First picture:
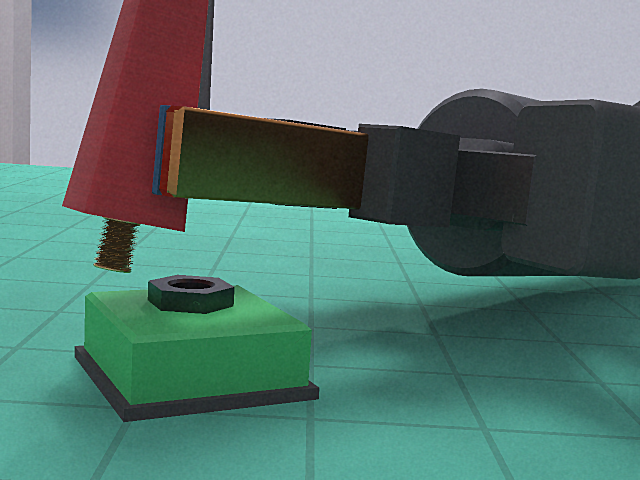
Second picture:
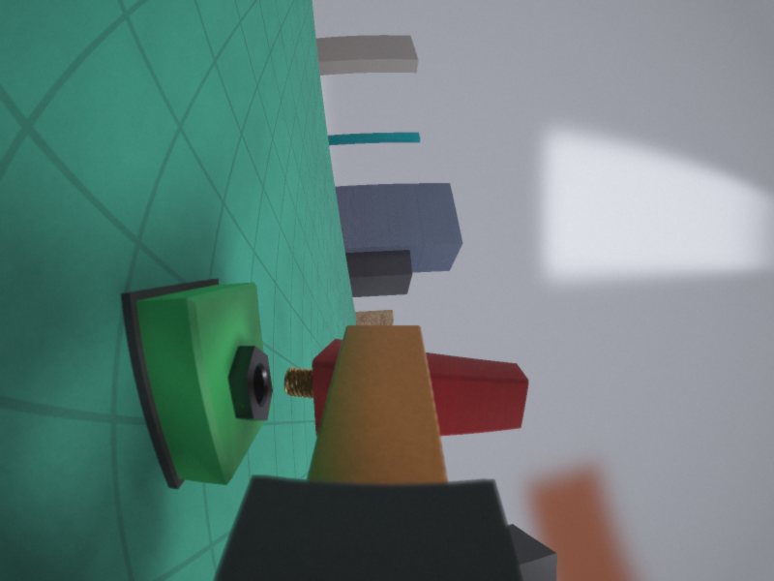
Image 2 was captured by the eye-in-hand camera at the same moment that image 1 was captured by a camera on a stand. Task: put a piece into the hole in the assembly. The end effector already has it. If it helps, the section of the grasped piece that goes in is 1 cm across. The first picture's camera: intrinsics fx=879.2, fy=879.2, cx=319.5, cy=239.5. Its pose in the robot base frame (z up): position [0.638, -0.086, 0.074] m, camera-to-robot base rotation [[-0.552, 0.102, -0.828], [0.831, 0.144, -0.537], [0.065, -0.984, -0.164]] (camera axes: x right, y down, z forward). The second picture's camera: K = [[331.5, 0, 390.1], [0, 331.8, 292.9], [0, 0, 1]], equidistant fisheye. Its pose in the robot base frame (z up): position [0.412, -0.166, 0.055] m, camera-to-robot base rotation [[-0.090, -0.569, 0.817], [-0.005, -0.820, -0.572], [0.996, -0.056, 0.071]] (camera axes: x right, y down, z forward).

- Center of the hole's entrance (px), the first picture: [191, 283]
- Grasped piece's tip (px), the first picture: [112, 269]
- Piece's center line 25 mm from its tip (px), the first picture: [131, 172]
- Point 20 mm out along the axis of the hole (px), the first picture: [194, 207]
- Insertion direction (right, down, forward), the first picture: [-0.06, 0.98, 0.16]
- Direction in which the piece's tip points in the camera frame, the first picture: [-0.20, 0.98, 0.01]
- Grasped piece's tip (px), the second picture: [289, 381]
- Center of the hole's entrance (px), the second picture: [261, 384]
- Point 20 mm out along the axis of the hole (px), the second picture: [332, 383]
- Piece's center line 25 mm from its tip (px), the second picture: [362, 388]
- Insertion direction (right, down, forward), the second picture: [-1.00, 0.06, -0.07]
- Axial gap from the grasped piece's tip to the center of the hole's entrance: 3 mm
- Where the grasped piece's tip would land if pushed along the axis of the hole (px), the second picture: [280, 381]
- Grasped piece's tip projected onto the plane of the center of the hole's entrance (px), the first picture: [111, 281]
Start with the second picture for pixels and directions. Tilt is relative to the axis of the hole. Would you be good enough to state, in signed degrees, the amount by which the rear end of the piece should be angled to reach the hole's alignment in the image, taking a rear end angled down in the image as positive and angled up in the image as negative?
-8°
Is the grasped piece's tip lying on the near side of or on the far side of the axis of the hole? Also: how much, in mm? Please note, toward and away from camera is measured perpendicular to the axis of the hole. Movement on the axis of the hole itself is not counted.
Far side, 20 mm
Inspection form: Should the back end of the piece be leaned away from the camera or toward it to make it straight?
The back end should be leaned 9° away from the camera.
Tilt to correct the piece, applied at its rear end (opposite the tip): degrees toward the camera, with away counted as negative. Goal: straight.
-9°
